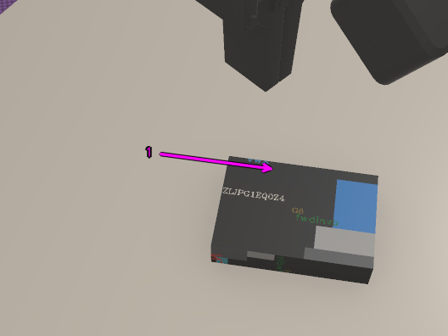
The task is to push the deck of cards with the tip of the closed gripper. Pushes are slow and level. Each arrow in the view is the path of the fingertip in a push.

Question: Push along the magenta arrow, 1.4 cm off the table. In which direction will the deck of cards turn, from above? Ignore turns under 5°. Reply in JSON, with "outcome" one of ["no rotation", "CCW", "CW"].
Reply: {"outcome": "CW"}

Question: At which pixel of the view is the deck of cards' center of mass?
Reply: (296, 218)

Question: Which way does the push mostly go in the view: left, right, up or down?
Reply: right

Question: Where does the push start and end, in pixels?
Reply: From (161, 154) to (270, 168)
